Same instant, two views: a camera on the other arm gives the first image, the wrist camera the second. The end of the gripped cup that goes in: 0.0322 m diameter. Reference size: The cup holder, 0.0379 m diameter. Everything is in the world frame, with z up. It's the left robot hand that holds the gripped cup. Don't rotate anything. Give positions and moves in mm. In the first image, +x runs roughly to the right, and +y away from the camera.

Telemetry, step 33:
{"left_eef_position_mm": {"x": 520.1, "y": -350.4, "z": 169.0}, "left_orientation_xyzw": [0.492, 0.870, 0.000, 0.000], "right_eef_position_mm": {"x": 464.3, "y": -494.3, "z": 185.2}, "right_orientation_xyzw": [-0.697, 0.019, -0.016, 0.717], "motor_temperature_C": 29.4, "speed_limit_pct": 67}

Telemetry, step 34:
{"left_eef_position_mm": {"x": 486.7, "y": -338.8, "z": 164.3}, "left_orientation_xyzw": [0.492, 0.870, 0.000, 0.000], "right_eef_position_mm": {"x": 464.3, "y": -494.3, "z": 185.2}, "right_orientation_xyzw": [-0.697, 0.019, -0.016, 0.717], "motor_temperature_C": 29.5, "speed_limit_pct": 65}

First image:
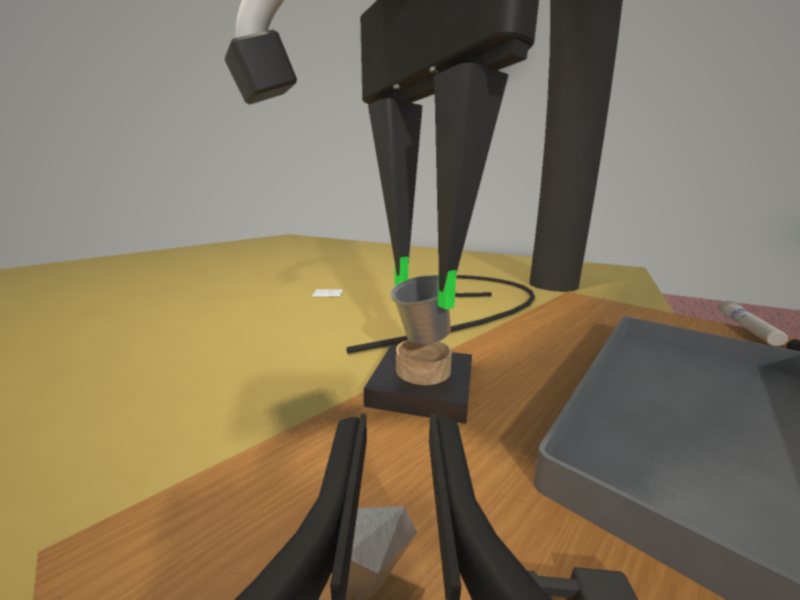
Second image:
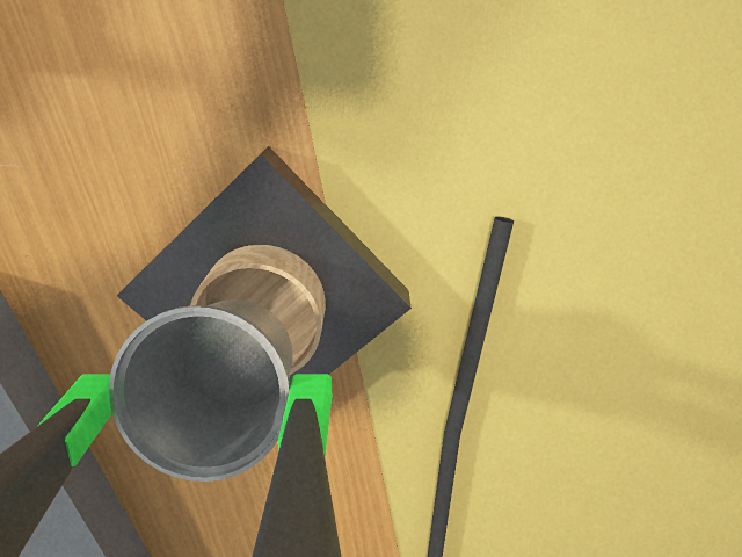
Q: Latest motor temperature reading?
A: 29.5 C
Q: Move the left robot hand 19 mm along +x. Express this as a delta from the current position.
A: {"x": 19.0, "y": 0.0, "z": 0.0}
